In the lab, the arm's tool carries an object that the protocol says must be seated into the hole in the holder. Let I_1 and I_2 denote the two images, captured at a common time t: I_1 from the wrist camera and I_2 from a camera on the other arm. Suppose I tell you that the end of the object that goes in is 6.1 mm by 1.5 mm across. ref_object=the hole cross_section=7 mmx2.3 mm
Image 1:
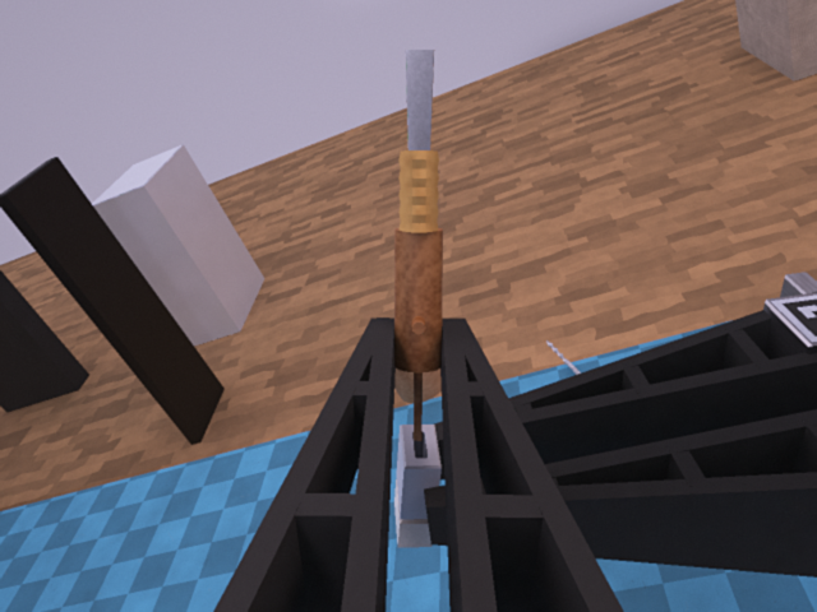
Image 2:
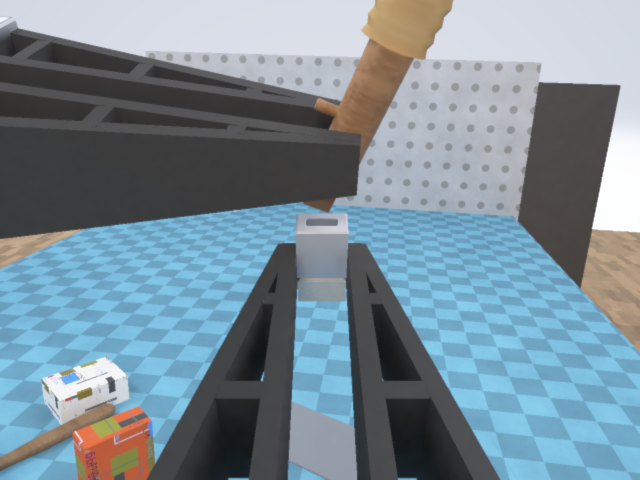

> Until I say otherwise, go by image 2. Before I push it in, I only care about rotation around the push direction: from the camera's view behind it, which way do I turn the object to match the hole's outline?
Counterclockwise

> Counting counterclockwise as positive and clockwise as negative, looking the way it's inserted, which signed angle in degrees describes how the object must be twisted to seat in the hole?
5°

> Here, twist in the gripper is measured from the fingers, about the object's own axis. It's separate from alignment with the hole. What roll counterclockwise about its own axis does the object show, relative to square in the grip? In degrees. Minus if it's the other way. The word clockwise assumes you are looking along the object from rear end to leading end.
0

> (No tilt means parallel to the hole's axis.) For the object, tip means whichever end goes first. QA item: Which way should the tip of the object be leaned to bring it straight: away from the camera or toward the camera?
The tip should be leaned 2° away from the camera.

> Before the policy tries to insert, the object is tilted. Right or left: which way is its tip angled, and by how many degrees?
Left, 21 degrees

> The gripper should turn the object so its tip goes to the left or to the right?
So the tip goes to the right.

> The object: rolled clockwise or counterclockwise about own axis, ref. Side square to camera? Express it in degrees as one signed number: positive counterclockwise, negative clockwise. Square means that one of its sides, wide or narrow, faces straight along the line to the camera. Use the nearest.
10
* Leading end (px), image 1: (417, 434)
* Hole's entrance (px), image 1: (420, 444)
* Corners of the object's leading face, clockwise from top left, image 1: (413, 427), (421, 427), (422, 441), (413, 441)
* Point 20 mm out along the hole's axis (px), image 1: (428, 359)
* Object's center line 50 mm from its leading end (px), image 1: (419, 154)
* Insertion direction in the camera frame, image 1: [-0.06, 0.84, 0.54]
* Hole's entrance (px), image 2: (321, 222)
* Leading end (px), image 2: (315, 206)
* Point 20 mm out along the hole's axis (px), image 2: (322, 143)
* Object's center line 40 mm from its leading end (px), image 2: (400, 29)
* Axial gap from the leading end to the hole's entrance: 3.9 mm
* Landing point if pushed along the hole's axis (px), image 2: (315, 220)
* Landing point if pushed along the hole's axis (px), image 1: (416, 449)

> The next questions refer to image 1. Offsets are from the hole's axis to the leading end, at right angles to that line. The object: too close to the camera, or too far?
Too close

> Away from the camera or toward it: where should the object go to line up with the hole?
Away from it
